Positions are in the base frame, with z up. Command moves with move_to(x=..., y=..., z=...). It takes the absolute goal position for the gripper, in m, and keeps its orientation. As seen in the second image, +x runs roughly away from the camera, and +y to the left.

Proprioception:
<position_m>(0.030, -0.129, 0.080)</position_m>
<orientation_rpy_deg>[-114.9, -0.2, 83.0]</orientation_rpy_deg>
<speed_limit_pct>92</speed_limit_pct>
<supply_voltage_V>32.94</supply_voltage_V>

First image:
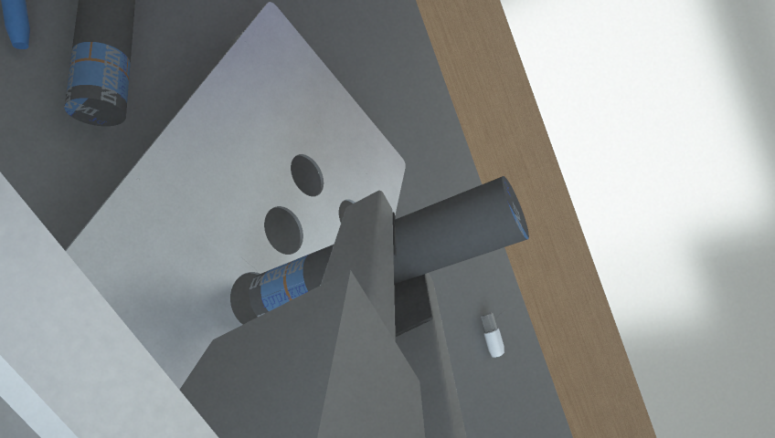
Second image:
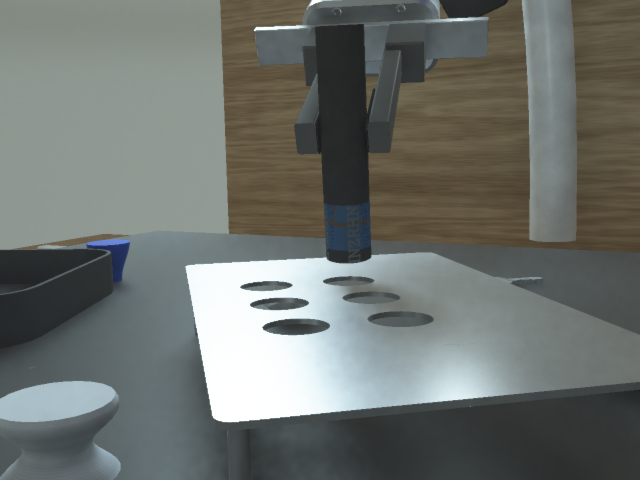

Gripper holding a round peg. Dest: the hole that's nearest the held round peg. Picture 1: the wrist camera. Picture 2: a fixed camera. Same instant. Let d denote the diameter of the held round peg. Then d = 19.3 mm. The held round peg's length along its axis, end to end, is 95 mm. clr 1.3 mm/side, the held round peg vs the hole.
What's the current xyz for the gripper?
(0.030, -0.129, 0.080)

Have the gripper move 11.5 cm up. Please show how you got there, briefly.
Now at (0.030, -0.129, 0.080)
Move by (0.000, 0.000, 0.115)
x: 0.030 + 0.000 = 0.030
y: -0.129 + 0.000 = -0.129
z: 0.080 + 0.115 = 0.195
Answer: move_to(x=0.030, y=-0.129, z=0.195)

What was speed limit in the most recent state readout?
92%
